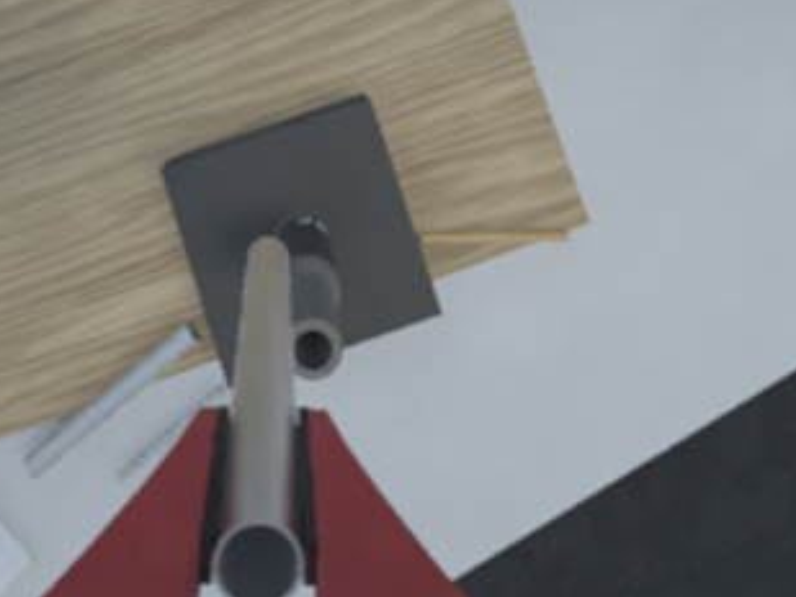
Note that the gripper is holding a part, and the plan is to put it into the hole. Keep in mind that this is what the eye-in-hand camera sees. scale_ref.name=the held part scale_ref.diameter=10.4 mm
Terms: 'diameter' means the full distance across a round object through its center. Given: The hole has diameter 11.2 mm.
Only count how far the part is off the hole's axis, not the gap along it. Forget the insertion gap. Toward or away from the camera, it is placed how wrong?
Too much toward the camera
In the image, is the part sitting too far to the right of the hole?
No
